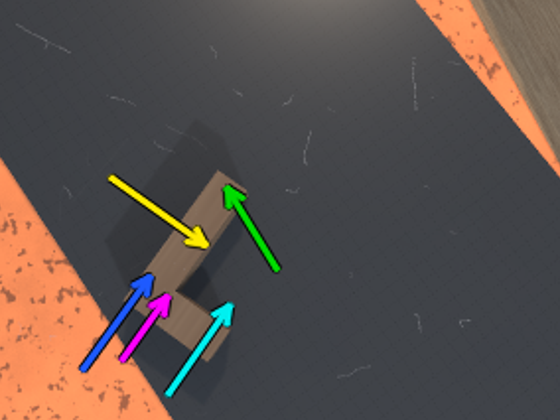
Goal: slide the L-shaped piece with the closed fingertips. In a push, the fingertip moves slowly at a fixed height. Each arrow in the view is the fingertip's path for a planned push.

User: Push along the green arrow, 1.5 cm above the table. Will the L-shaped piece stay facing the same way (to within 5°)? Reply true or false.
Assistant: false
